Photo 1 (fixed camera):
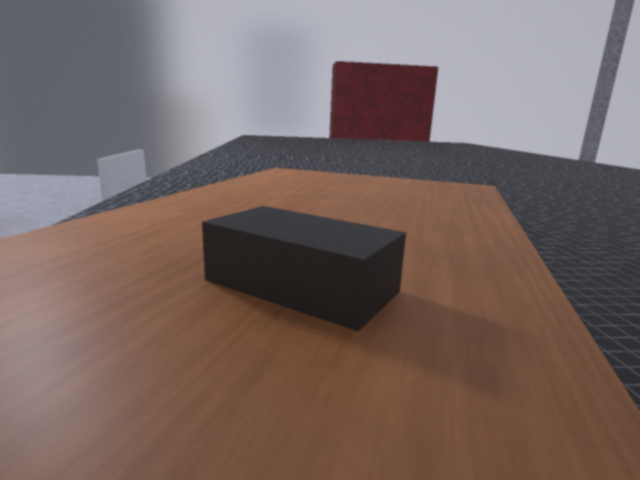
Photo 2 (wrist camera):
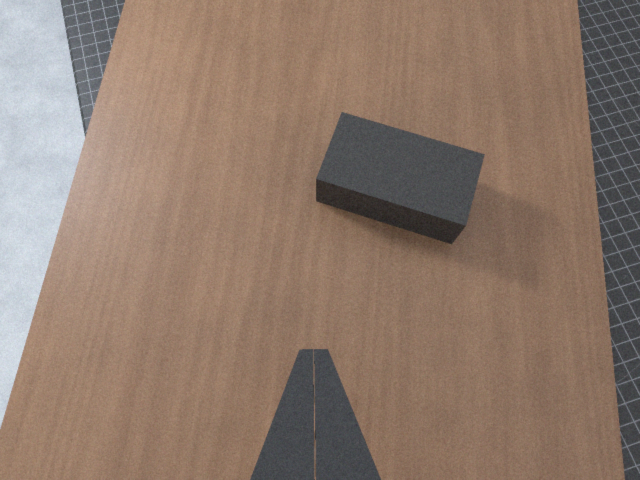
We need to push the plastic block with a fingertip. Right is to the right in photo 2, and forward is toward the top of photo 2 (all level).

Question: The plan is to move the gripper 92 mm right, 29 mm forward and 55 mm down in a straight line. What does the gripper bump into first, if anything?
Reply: Nothing
